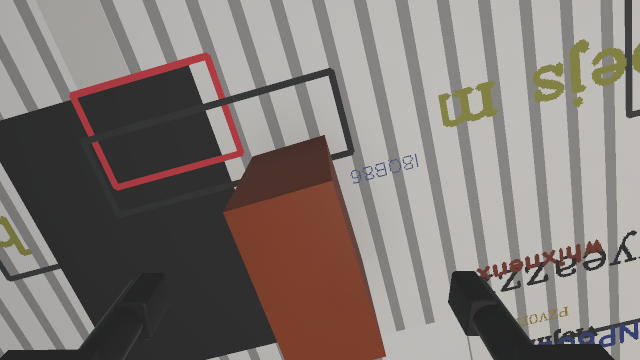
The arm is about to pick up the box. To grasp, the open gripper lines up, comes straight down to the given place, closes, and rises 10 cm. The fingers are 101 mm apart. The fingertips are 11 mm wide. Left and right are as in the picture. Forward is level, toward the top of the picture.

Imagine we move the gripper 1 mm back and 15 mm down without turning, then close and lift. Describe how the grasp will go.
It's held firmly, and lifts cleanly.
